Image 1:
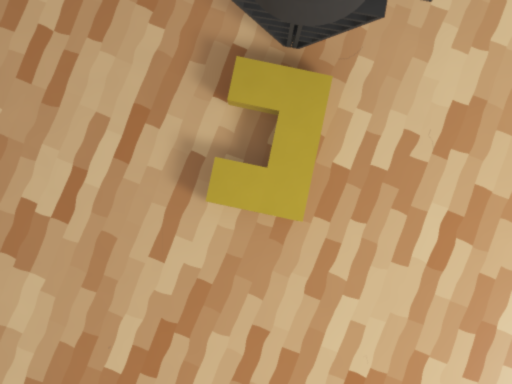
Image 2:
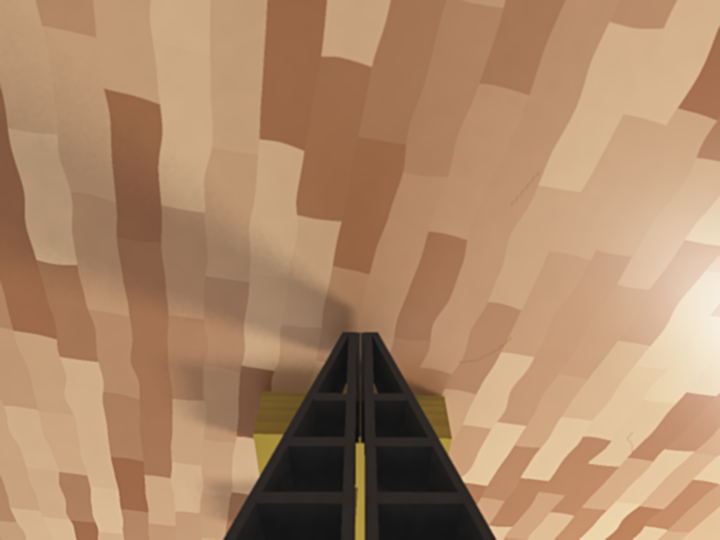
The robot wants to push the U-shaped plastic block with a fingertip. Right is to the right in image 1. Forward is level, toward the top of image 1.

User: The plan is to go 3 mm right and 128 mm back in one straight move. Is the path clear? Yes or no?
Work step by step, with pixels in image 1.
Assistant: Path of the gripper's tip: (293, 34) to (298, 252)
Height above the table: 5 mm to 5 mm
After 13 mm, a finger hits the U-shaped plastic block at (280, 65).
Answer: No
